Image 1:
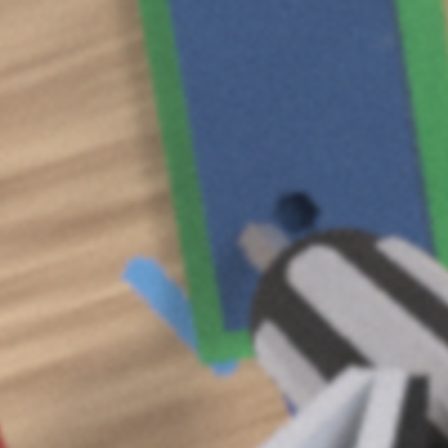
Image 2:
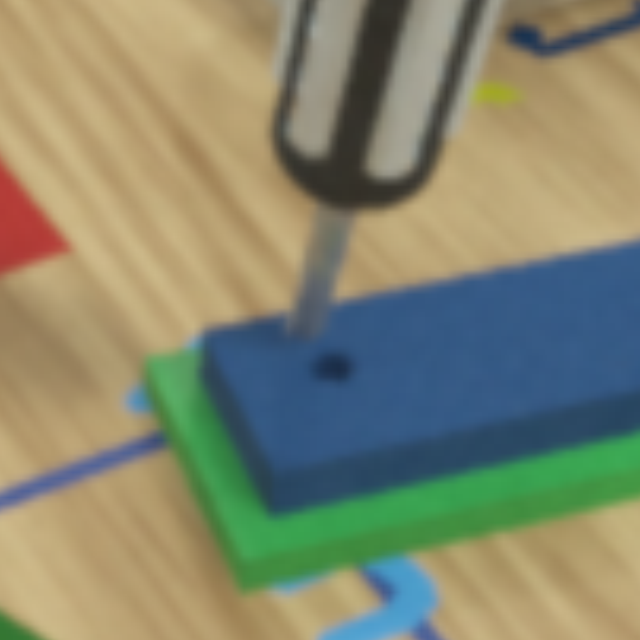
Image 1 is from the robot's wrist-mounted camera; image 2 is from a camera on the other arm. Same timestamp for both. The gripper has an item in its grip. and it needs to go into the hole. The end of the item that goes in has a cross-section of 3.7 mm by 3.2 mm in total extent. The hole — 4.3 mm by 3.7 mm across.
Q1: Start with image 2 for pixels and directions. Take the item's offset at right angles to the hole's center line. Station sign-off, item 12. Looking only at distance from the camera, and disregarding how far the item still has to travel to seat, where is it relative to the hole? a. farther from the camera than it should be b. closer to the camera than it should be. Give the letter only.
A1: a
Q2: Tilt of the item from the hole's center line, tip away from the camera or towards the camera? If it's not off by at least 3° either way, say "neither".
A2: away
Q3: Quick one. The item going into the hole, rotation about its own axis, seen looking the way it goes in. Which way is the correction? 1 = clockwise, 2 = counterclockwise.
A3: 2
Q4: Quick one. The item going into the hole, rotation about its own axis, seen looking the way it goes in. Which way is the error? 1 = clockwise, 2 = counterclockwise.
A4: 1
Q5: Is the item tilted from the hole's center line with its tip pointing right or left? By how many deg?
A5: left, 4.8°
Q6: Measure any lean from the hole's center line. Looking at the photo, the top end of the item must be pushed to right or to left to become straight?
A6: left
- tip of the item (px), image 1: [258, 239]
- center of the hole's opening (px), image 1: [295, 213]
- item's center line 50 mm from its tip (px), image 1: [387, 362]
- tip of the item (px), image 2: [305, 326]
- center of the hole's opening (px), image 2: [331, 364]
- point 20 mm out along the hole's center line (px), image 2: [349, 202]
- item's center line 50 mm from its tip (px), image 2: [385, 29]
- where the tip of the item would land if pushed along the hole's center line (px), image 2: [303, 344]
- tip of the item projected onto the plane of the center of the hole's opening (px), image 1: [261, 235]
